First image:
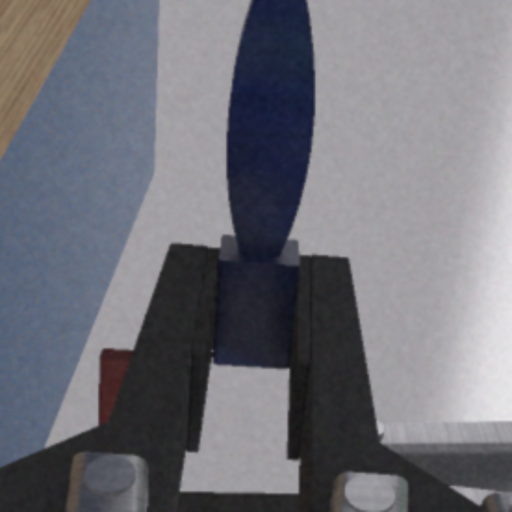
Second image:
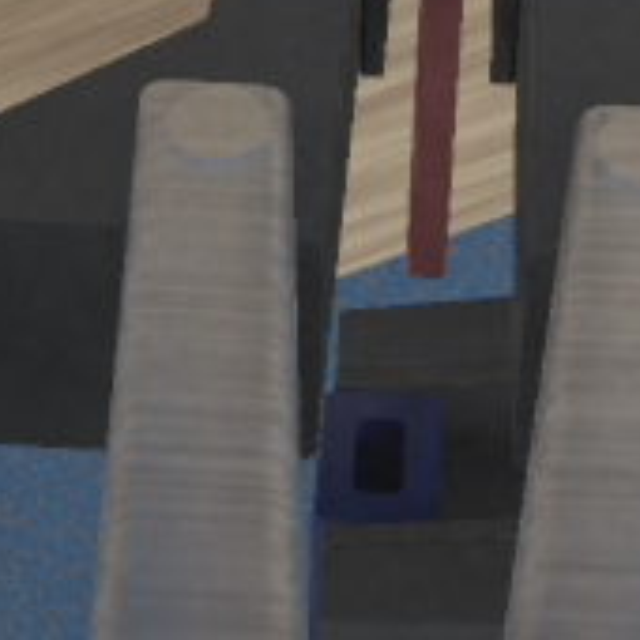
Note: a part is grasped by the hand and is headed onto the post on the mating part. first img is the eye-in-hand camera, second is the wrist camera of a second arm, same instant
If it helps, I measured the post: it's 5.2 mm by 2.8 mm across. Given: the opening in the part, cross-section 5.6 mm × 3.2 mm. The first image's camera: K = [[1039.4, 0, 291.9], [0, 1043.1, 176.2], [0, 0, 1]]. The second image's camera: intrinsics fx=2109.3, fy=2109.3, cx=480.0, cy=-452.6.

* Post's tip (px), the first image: [120, 354]
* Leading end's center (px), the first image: [251, 353]
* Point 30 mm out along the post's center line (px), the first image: [126, 136]
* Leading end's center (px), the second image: [379, 454]
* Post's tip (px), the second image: [426, 249]
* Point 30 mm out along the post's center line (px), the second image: [409, 531]
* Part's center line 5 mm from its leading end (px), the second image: [376, 507]
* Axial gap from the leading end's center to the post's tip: 0.2 mm
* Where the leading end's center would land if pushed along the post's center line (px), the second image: [379, 453]
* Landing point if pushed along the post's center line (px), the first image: [251, 354]

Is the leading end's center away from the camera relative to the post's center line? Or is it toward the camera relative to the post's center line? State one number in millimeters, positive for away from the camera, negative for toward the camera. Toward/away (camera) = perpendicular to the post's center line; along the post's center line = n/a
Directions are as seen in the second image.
-17.1

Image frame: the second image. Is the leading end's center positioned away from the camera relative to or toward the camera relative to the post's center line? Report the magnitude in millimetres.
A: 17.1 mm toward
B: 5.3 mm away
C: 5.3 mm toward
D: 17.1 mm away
A

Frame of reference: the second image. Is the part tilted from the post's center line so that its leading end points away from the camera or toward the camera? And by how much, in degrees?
0.0 degrees

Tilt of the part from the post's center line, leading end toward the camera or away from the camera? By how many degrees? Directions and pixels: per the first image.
0.0 degrees
